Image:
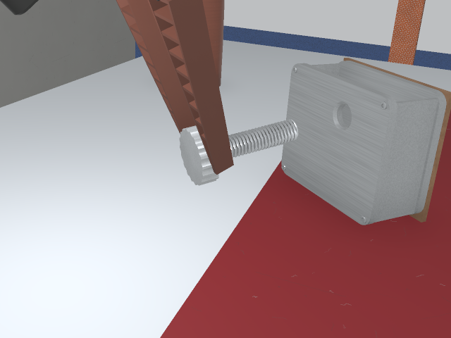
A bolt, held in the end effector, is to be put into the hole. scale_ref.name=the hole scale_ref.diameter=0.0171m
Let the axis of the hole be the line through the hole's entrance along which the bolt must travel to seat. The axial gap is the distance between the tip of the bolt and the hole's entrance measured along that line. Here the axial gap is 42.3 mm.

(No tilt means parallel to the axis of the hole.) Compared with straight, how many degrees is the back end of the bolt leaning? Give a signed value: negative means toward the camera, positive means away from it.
+6°

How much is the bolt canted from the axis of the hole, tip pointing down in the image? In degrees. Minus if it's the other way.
-7

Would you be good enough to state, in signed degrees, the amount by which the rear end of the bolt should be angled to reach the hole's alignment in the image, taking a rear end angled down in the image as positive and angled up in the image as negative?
-7°
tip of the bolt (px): (292,129)
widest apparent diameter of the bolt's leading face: 21 px
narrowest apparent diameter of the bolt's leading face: 10 px
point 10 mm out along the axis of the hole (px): (331,117)
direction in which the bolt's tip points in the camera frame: [0.90, -0.25, 0.36]
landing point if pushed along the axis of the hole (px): (340,124)
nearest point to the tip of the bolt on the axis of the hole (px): (294,121)
